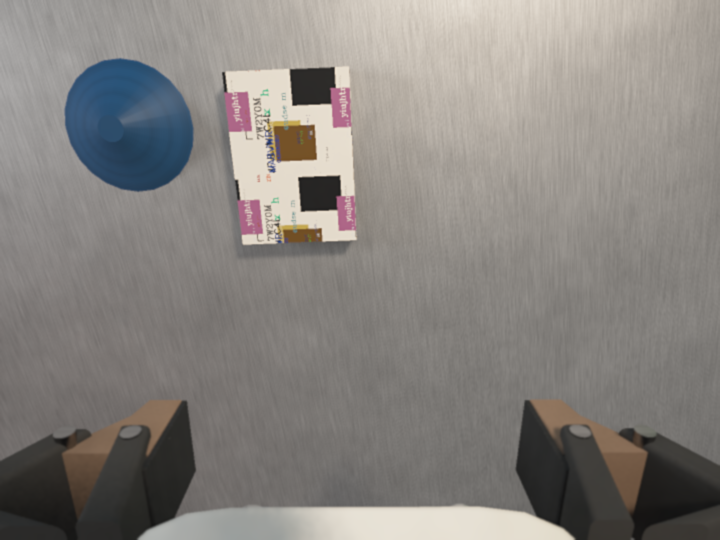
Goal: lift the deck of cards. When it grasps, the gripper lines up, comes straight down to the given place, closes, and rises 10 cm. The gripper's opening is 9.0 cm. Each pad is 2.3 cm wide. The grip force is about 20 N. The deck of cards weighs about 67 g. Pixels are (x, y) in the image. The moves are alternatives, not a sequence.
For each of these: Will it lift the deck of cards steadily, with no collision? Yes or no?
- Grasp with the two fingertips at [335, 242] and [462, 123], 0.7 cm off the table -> No
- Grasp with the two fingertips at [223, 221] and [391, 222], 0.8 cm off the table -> Yes
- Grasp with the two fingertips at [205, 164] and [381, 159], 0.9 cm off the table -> Yes
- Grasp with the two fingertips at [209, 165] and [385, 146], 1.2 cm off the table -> Yes
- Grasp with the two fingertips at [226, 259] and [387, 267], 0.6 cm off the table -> No
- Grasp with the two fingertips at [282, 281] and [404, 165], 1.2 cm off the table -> No
